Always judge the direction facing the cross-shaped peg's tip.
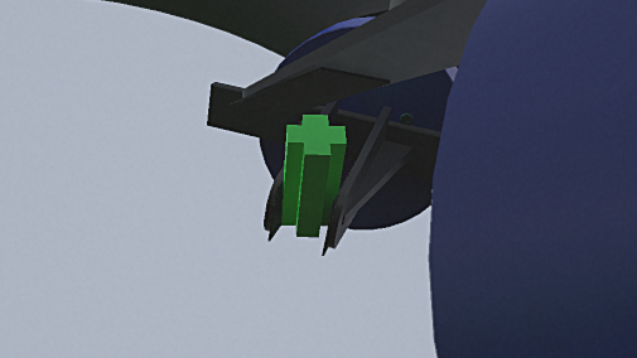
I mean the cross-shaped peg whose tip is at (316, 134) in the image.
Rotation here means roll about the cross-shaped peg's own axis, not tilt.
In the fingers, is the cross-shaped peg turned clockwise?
No
